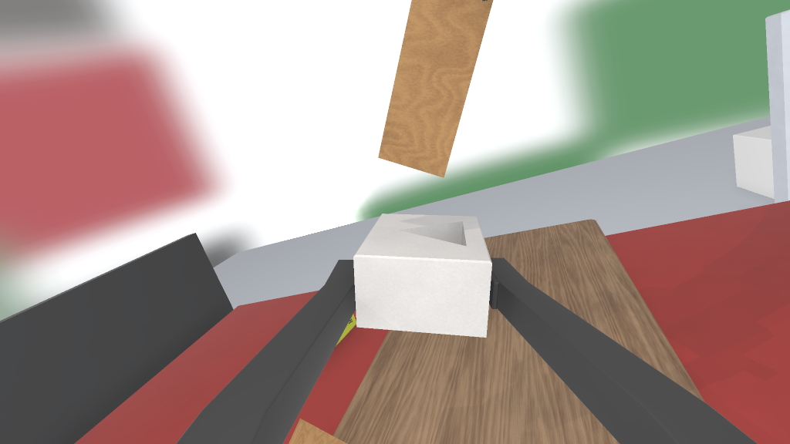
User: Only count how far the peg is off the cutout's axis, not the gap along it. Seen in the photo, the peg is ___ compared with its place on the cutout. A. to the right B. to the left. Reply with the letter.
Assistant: B
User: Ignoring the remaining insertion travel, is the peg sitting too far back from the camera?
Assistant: Yes.
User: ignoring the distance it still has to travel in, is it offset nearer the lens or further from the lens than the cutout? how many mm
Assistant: further from the lens, 8.9 mm
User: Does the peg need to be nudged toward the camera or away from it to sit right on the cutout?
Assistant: Toward it
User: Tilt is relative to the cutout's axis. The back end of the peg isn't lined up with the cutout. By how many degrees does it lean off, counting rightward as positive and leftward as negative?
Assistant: +14°
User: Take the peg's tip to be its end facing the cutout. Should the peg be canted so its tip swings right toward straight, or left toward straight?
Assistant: Right
